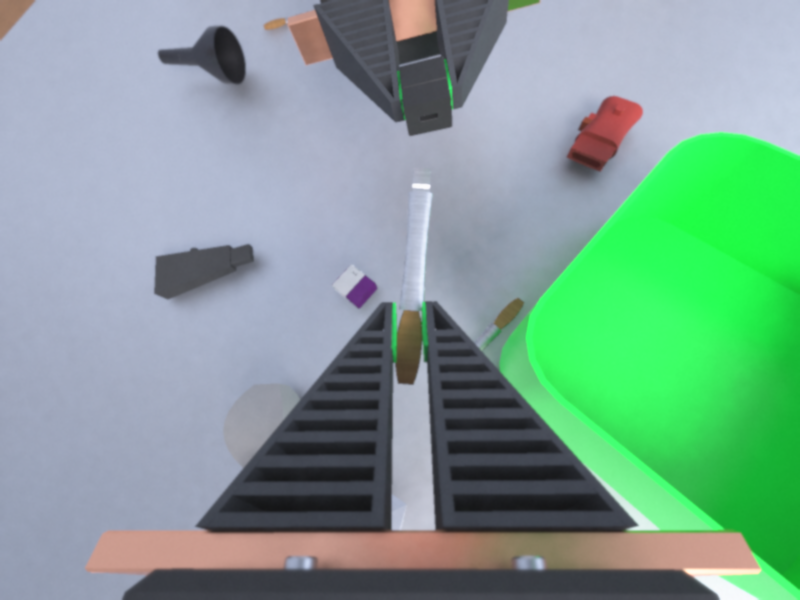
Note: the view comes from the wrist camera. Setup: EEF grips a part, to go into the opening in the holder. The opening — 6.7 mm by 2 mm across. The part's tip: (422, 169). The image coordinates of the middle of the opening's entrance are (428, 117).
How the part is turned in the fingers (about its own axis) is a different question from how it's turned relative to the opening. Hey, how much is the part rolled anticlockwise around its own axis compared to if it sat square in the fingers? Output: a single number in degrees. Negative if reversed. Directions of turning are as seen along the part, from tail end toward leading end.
-0.4
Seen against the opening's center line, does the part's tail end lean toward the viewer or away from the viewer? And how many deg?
away, 14.4°
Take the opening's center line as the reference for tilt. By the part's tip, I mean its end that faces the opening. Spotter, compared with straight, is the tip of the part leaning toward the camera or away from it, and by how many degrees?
Toward the camera, 14.4°
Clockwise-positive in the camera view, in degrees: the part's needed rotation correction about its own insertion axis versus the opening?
-9.9°
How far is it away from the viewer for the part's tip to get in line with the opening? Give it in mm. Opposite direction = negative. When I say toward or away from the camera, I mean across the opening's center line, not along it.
+2
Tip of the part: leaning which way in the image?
Right
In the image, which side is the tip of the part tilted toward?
Right
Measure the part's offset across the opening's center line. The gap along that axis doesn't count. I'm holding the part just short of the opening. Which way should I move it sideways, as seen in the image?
Right.
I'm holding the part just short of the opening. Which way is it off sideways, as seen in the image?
Left.
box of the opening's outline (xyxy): [419, 113, 437, 121]
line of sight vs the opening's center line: 39.0°
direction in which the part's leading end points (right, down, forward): [0.08, -0.99, 0.11]
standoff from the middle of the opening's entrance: 26 mm
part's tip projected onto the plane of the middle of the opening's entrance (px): (415, 116)
